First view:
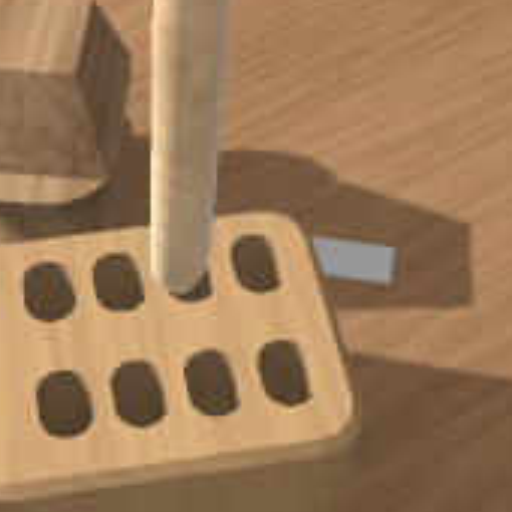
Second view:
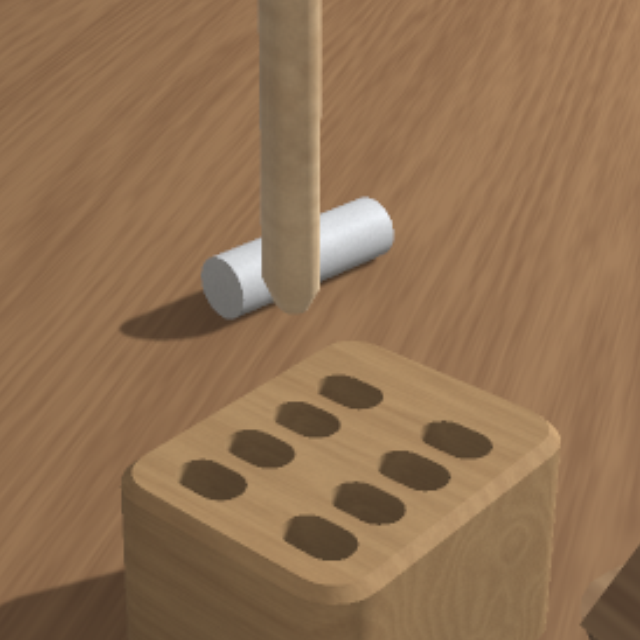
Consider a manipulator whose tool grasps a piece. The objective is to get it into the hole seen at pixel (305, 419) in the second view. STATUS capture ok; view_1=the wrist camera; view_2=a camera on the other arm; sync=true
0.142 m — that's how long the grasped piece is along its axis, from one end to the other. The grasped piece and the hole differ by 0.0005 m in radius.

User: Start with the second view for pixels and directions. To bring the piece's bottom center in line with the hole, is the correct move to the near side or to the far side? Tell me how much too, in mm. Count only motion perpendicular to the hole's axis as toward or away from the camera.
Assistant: 6 mm to the far side
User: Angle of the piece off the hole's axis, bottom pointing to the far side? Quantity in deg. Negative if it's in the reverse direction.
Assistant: 1.4
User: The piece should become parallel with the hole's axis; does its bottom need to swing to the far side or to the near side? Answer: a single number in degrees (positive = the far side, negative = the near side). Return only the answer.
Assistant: -1.4
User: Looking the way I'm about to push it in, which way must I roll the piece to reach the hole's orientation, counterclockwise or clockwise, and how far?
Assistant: Counterclockwise, 23.8°.
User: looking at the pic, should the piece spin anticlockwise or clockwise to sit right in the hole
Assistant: anticlockwise
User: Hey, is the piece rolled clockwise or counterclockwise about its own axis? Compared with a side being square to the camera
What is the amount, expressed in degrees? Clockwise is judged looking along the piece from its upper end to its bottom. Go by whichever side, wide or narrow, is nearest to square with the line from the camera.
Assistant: 25.8° counterclockwise
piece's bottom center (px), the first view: (180, 274)
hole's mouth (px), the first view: (139, 393)
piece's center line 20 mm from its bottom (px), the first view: (184, 170)
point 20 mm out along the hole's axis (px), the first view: (136, 316)
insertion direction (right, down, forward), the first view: [0.01, 0.54, 0.84]
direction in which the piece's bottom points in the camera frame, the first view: [-0.01, 0.55, 0.84]
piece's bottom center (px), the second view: (290, 303)
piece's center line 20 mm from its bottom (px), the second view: (290, 188)
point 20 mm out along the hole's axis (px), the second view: (306, 312)
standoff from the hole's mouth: 25 mm
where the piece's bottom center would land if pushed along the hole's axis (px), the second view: (290, 440)
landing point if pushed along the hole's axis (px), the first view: (178, 375)
